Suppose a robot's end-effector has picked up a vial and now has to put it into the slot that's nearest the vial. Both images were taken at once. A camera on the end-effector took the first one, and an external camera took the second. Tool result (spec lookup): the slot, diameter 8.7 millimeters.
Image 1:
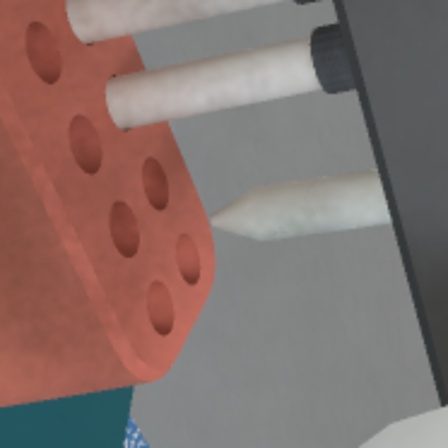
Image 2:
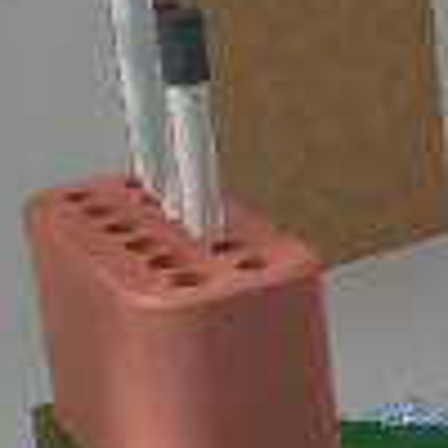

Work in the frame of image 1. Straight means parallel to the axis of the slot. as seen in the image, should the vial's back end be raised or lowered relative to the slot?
it should be raised.
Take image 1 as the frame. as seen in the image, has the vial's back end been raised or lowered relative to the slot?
it's been lowered.
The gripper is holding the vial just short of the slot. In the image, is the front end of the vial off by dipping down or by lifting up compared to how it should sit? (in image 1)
up
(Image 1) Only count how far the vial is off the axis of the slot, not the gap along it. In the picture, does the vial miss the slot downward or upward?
It misses downward in the picture.
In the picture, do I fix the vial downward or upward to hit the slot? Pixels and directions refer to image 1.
Fix it upward in the picture.
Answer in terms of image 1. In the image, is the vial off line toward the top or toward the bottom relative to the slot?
Toward the bottom
